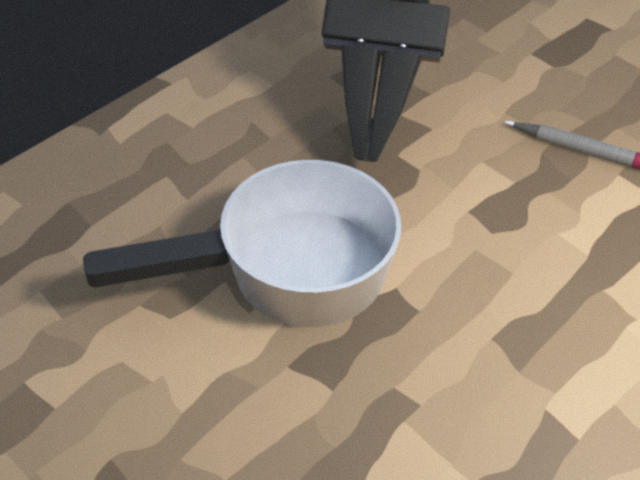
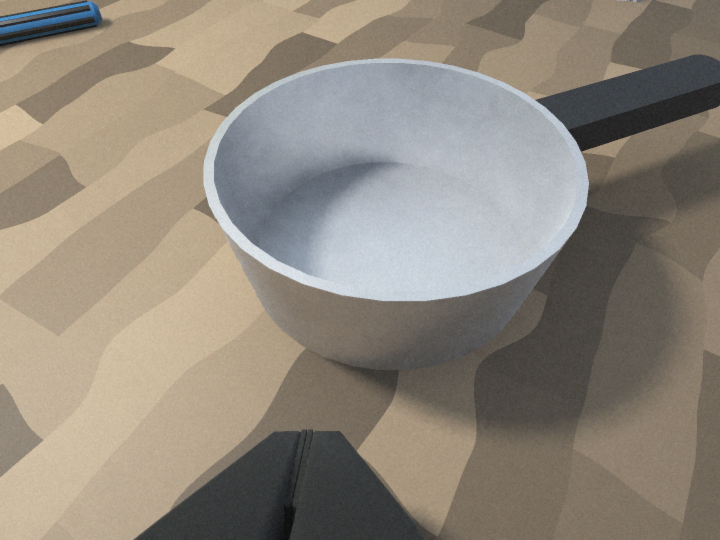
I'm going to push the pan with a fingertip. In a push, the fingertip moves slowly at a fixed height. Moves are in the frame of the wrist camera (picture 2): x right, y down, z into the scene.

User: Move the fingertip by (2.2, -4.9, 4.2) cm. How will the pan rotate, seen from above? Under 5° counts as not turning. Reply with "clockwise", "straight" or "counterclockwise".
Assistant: straight

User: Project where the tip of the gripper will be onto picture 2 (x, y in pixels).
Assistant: (383, 261)

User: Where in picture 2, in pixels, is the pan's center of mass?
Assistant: (405, 212)
